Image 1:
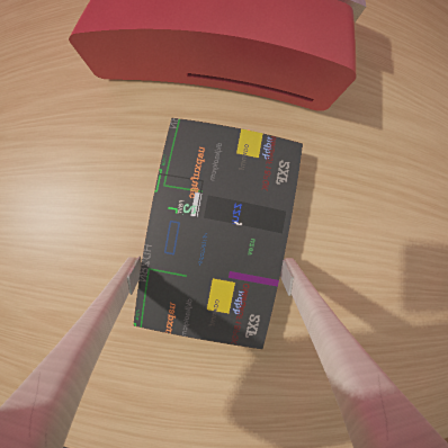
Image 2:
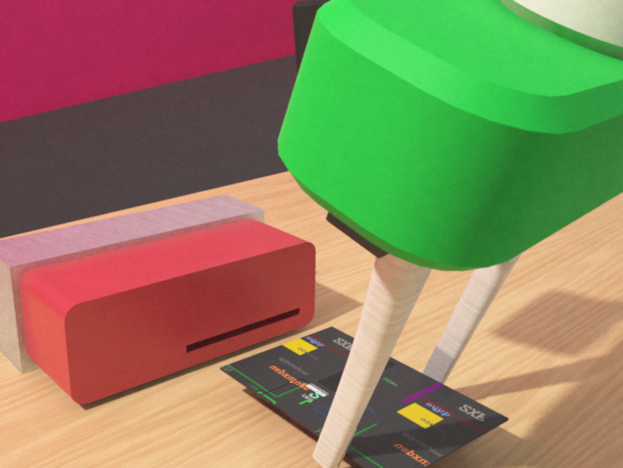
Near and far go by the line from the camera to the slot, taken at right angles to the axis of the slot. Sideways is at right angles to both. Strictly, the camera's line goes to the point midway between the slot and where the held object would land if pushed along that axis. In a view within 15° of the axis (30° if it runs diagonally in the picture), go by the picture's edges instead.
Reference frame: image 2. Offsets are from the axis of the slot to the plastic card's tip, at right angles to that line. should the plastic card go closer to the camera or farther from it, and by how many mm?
farther from the camera, 2.9 mm
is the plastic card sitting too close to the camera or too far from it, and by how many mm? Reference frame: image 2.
too close to the camera, 2.9 mm
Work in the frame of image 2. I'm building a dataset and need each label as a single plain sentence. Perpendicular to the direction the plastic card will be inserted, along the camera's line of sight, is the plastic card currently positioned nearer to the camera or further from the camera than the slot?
It is positioned nearer to the camera.
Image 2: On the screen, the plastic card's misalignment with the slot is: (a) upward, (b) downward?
(a) upward
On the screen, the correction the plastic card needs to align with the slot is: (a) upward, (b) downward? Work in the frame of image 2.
(b) downward
